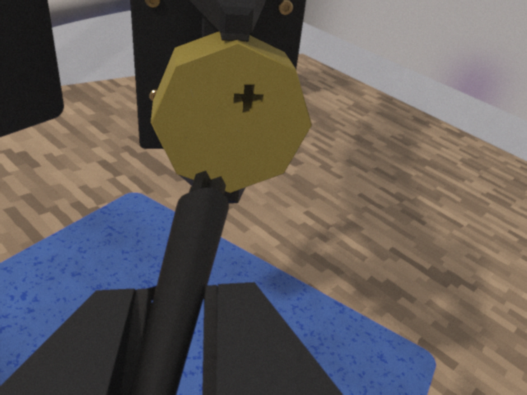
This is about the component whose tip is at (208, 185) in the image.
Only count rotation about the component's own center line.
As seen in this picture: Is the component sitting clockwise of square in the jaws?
No

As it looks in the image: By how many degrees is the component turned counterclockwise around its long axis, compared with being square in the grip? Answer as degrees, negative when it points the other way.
+23

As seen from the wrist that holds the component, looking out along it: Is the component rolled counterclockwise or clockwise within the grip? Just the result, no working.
Counterclockwise
